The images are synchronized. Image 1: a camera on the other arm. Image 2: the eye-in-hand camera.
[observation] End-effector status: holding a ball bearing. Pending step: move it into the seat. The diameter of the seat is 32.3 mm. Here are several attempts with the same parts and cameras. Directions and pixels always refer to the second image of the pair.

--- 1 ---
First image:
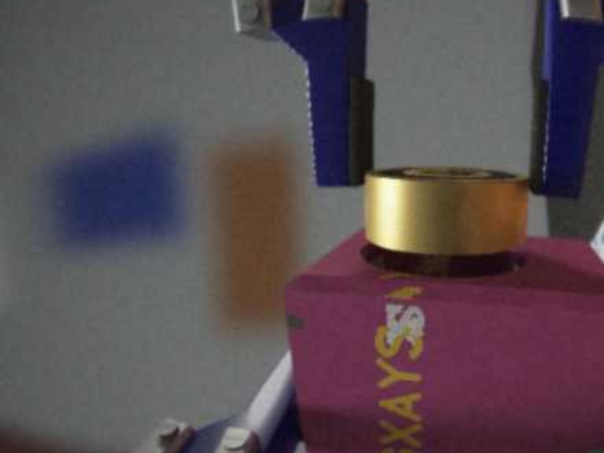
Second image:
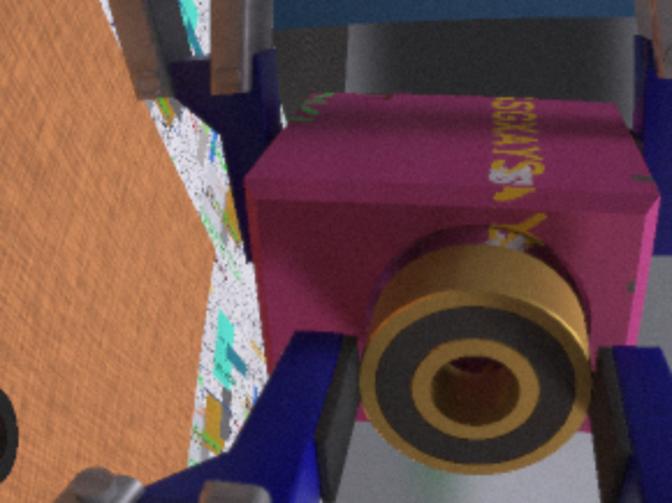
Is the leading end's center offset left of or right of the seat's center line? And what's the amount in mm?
0.0 mm
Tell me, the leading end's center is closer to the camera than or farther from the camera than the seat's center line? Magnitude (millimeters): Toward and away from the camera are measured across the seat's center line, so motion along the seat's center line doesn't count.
0.0 mm
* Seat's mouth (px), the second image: (478, 327)
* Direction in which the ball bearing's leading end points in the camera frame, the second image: [0.08, -0.47, 0.88]
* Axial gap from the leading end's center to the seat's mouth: 3.6 mm

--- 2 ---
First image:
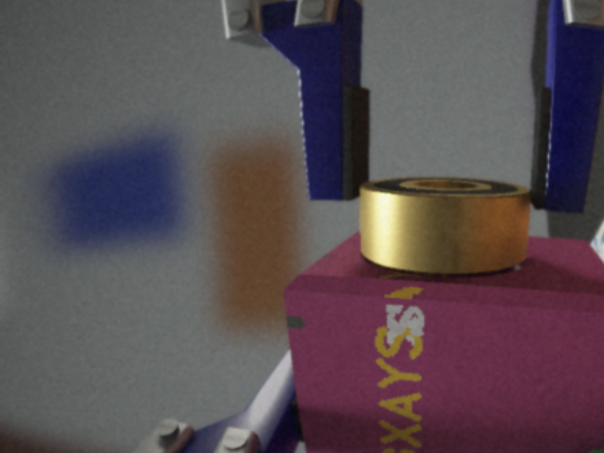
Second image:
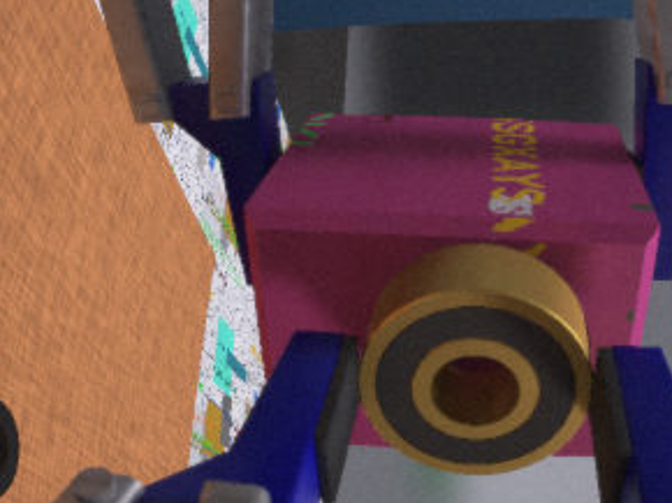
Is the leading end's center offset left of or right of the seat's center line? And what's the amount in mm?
0.2 mm left
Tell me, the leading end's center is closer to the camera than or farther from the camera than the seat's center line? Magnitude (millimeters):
3.8 mm closer
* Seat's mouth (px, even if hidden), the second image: (478, 355)
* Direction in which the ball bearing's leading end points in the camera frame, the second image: [0.08, -0.47, 0.88]
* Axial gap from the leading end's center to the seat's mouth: 1.6 mm

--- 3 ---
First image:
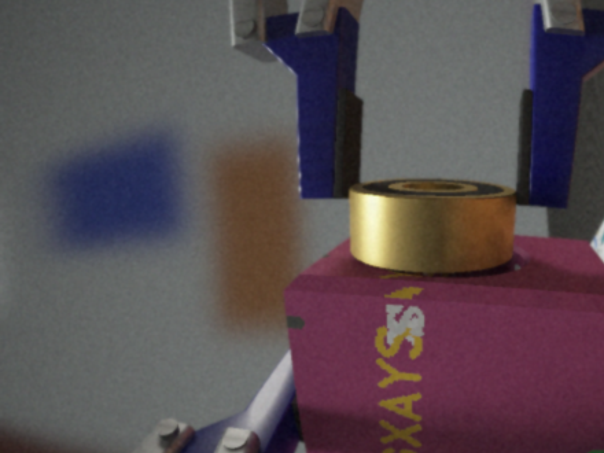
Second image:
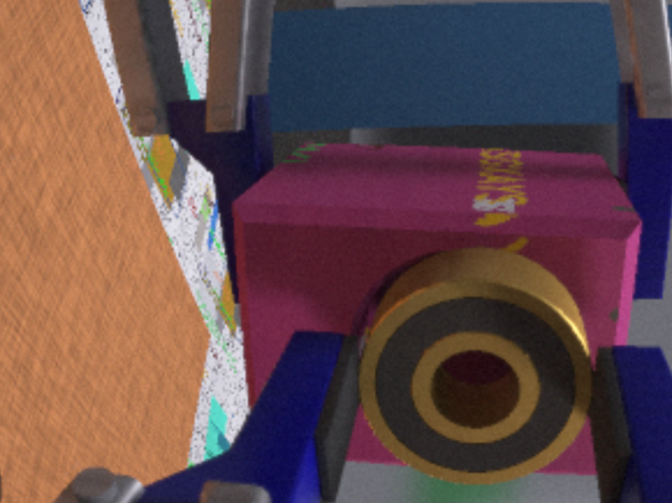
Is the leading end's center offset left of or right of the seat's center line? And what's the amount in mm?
2.4 mm right
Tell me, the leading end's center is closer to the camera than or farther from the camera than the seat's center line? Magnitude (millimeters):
2.1 mm closer
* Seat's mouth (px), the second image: (461, 357)
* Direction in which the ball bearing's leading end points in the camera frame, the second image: [0.09, -0.33, 0.94]
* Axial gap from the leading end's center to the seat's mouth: 1.0 mm

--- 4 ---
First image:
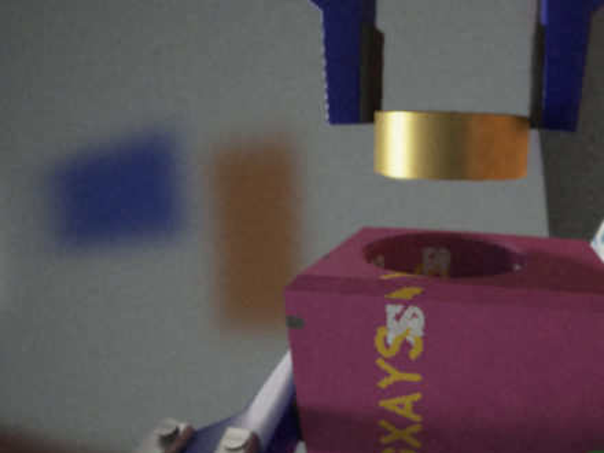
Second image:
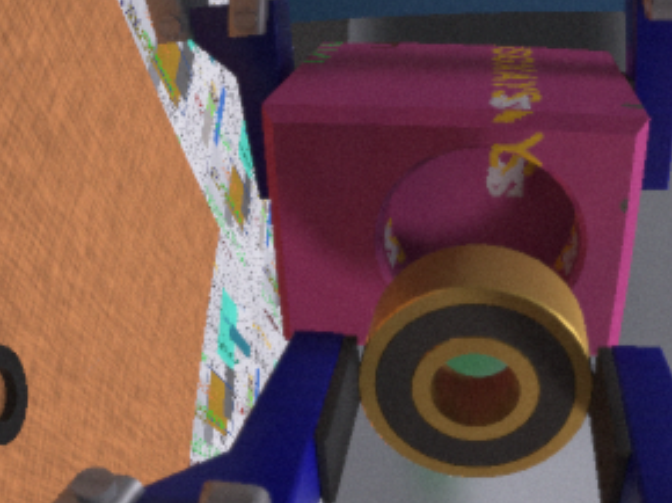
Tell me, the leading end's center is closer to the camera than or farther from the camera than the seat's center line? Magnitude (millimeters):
7.9 mm farther
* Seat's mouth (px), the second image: (480, 245)
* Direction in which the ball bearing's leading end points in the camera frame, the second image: [0.09, -0.43, 0.90]
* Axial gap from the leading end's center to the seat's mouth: 15.9 mm

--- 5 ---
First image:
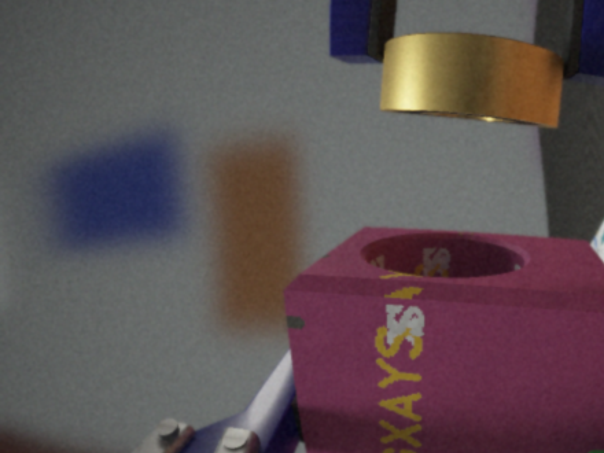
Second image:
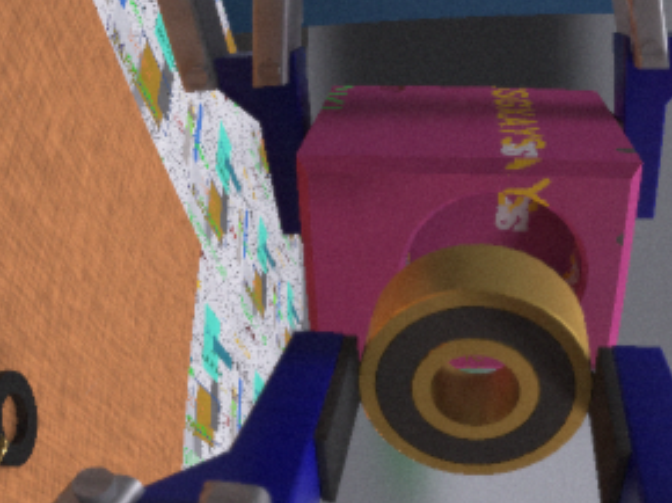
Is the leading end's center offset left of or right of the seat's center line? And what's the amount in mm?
3.4 mm left
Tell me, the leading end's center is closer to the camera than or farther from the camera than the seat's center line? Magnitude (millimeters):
4.8 mm closer
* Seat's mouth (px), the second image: (494, 277)
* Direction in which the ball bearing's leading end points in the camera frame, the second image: [0.08, -0.47, 0.88]
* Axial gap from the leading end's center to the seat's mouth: 26.8 mm

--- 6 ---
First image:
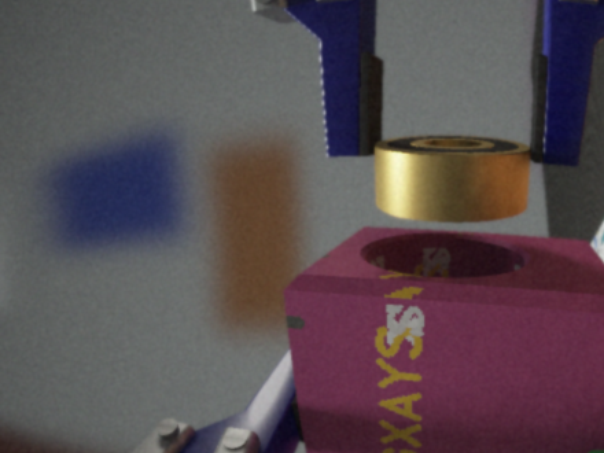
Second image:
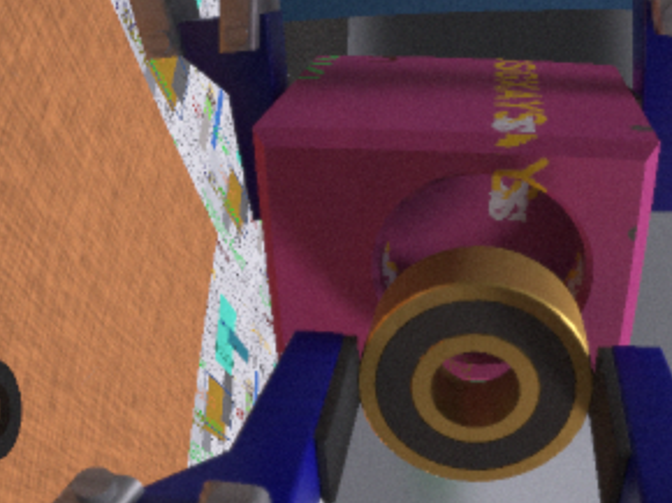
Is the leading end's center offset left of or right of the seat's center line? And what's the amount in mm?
0.3 mm left
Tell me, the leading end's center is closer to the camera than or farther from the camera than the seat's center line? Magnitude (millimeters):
6.9 mm farther
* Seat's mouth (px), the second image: (482, 274)
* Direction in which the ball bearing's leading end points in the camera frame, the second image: [0.08, -0.38, 0.92]
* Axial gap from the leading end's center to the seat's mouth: 9.4 mm
